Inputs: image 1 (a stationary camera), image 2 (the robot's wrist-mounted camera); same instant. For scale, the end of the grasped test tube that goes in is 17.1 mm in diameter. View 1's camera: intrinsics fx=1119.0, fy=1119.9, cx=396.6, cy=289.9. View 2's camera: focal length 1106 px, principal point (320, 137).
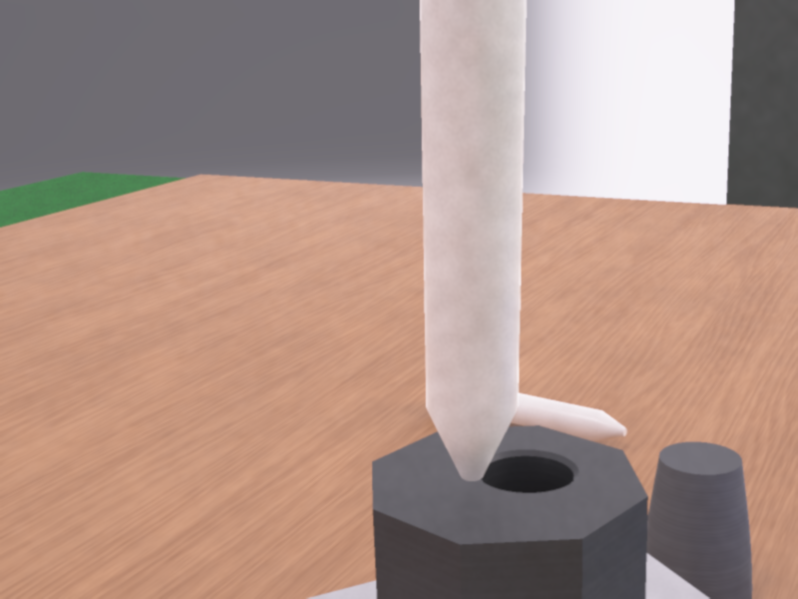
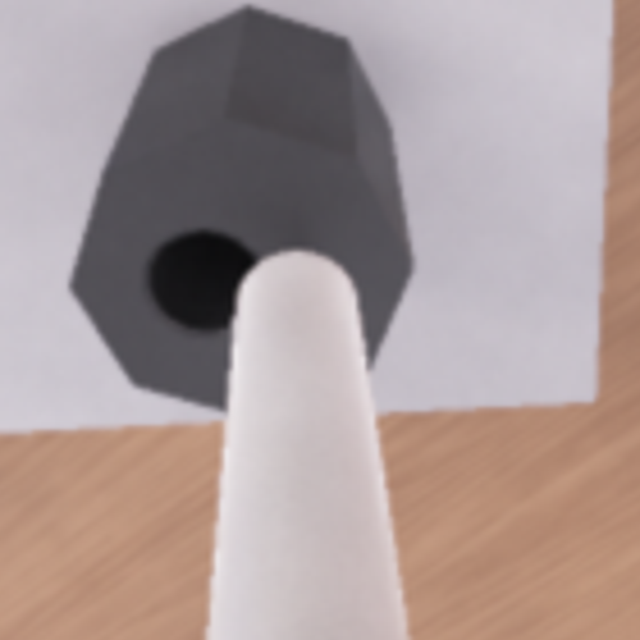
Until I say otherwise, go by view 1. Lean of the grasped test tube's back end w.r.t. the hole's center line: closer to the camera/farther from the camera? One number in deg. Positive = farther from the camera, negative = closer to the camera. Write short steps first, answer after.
If it were straight, the grasped test tube would be seen about 65° from end-on
It's seen about 58° from end-on
Its back end leans 65 - 58 = 7° closer to the camera, so its tip points farther from the camera
So: -7

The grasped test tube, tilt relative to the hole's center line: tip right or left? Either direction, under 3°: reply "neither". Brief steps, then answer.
Tip at (471, 475)
50 mm back along its center line: (472, 229)
If it were straight, that would be at (466, 220)
The difference has a component of 6.8 px right
At about 5.65 px/mm, that's 6.8 / 5.65 = 1.2 mm
Its back end leans asin(1.2 / 50) = 1° that way, so its tip points left
So: neither

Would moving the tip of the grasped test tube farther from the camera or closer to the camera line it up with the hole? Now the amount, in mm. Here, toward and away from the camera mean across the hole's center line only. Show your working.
View 1: tip at (471, 475), hole at (526, 470)
View 2: tip at (295, 266), hole at (205, 285)
Let g be the gap along the axis, d the offset away from view 1's camera, and s the offset to the right in view 1
s ≈ -10.9 mm
In view 1 it looks -1.1 mm out along the axis: 0.91 g + 0.42 d + 0.01 s = -1.1
In view 2 it looks -5.3 mm out along the axis: 0.52 g + 0.83 d - 0.21 s = -5.3
Solving: g = 4.4 mm, d = -11.9 mm
So: farther, 11.9 mm
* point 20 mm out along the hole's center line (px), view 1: (526, 377)
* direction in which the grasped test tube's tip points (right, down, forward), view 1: [0.02, 0.92, 0.39]
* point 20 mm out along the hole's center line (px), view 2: (192, 355)
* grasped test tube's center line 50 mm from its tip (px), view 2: (301, 435)
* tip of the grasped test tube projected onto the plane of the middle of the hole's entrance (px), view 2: (296, 252)
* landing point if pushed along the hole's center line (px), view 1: (472, 496)

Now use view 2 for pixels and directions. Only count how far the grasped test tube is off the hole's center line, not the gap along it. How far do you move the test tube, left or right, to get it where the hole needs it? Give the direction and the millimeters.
14.1 mm left

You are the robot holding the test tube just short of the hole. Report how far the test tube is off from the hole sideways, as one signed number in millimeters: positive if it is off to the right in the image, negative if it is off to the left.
+14.1 mm
